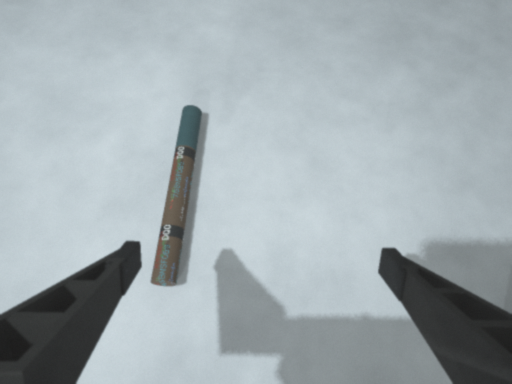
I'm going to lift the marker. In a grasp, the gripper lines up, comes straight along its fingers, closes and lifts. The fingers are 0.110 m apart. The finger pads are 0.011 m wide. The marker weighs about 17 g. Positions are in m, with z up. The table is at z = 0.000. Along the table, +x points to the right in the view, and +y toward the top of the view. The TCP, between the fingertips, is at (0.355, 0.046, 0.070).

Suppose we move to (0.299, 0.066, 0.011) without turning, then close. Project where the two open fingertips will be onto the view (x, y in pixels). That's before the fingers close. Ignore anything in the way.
(80, 251) and (254, 256)

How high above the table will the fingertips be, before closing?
0.011 m

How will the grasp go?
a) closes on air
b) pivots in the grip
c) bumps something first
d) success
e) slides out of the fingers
d
